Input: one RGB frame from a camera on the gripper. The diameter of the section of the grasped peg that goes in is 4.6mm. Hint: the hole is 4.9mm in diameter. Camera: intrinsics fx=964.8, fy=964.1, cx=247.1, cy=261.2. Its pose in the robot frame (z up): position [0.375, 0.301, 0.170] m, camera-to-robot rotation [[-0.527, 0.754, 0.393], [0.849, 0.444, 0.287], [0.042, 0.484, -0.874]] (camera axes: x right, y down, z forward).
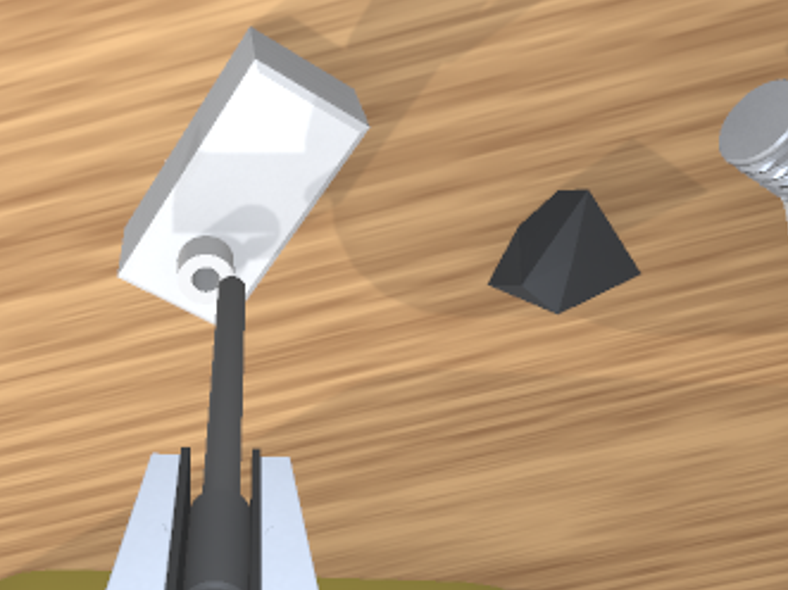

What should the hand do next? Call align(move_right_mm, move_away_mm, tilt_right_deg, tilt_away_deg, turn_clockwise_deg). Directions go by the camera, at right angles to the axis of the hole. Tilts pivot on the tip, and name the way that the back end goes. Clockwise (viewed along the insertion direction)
align(-4.3, 1.6, 3, 0, 0)

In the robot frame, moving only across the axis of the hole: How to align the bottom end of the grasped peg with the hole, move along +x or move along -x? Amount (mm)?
+x, 4 mm

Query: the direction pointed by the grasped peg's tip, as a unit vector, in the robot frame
[-0.03, 0.05, -1.00]

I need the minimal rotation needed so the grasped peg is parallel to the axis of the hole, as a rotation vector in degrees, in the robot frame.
[-3, -2, 0]

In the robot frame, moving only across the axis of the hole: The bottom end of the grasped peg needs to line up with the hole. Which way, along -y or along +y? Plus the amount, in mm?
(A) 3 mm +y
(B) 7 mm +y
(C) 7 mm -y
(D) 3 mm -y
D

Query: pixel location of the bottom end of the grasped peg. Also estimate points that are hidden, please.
(232, 286)

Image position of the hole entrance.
(205, 279)

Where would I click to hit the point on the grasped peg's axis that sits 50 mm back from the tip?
(220, 498)

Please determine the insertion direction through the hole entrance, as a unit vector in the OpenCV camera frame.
[-0.04, -0.48, 0.87]

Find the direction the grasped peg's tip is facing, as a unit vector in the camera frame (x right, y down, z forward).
[0.01, -0.49, 0.87]

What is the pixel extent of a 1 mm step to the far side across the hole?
5.1

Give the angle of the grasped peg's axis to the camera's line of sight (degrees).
31°

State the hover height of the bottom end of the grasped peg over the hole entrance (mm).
5 mm

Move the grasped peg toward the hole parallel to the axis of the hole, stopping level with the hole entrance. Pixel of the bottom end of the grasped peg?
(231, 270)

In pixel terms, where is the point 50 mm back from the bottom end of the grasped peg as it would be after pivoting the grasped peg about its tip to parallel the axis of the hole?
(243, 498)

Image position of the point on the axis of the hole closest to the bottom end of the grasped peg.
(206, 295)
